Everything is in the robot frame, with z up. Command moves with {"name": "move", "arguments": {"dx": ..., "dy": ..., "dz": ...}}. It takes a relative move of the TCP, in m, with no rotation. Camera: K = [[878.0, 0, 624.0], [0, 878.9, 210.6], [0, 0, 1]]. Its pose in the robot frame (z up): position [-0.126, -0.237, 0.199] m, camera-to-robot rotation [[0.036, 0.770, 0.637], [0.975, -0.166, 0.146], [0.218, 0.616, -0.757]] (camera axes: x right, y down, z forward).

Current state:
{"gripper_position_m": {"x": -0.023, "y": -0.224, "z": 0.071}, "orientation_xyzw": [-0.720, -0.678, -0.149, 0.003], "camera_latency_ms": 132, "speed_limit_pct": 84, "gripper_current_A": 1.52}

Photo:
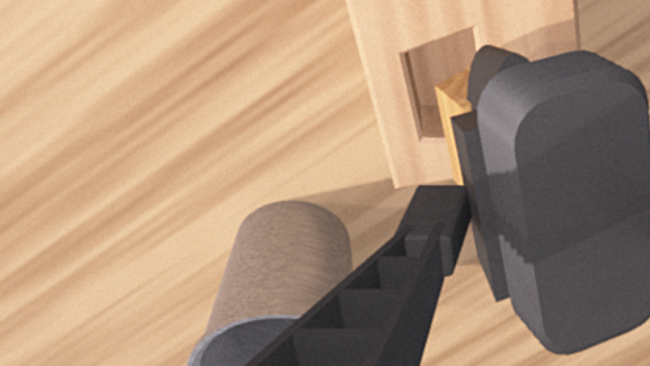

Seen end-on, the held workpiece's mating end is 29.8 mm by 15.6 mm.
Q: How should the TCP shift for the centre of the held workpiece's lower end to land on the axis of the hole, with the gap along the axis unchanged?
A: {"name": "move", "arguments": {"dx": -0.001, "dy": -0.005, "dz": 0.000}}
